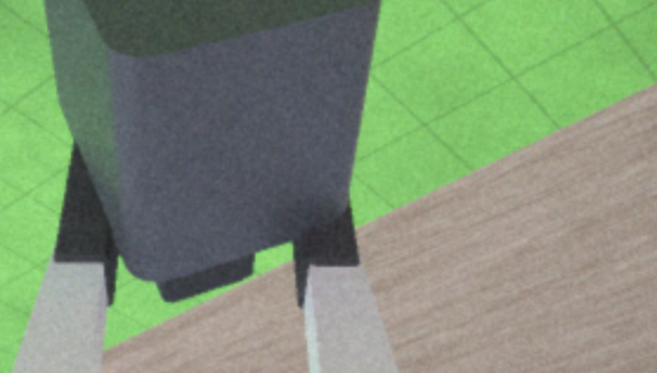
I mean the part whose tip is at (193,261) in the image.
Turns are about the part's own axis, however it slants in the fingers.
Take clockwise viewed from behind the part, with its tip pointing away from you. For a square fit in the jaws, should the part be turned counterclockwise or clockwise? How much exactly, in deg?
clockwise, 22°
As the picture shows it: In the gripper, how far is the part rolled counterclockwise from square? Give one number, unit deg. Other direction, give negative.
22
